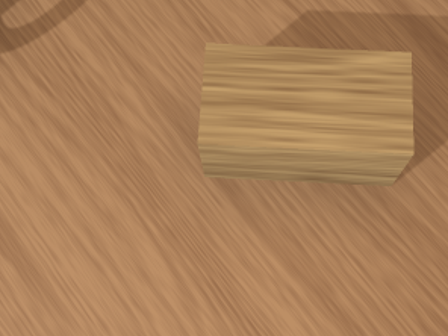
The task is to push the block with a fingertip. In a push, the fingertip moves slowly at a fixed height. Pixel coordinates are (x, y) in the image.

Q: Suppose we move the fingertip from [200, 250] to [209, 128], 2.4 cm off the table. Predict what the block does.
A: It slides, and turns clockwise by about 30° (seen from above).
